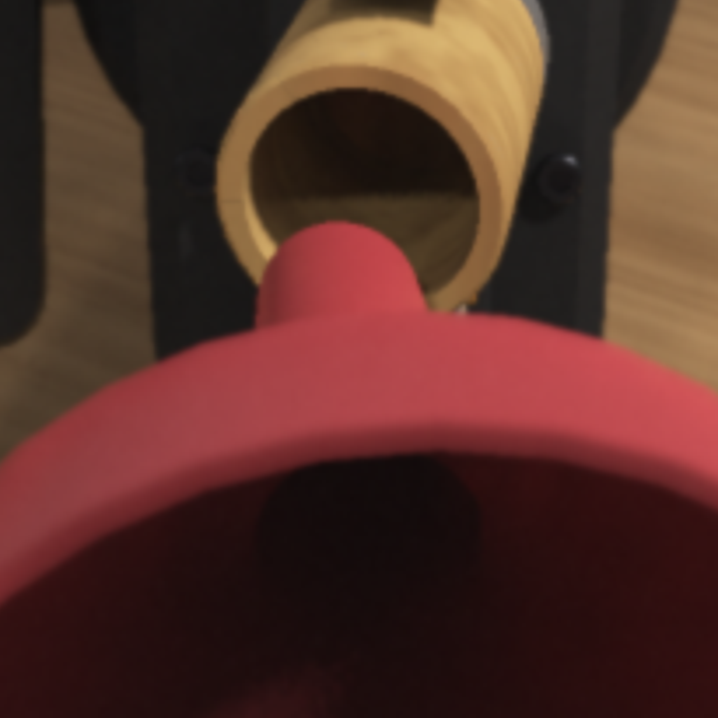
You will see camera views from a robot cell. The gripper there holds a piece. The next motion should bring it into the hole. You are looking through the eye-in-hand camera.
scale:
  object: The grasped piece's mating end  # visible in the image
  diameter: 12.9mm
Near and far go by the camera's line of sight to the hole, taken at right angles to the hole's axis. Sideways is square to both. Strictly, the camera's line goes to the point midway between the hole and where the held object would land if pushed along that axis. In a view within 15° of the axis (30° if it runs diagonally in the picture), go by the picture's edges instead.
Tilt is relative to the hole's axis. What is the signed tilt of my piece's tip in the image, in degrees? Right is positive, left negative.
-9°
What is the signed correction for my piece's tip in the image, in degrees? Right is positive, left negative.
9°
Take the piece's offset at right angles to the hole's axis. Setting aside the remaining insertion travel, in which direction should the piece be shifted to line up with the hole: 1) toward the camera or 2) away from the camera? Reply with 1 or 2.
1
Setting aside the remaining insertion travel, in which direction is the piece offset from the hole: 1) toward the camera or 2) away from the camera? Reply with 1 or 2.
2
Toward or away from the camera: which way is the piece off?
Away from the camera
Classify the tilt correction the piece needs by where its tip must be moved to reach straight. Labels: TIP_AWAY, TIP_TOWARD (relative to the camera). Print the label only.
TIP_TOWARD
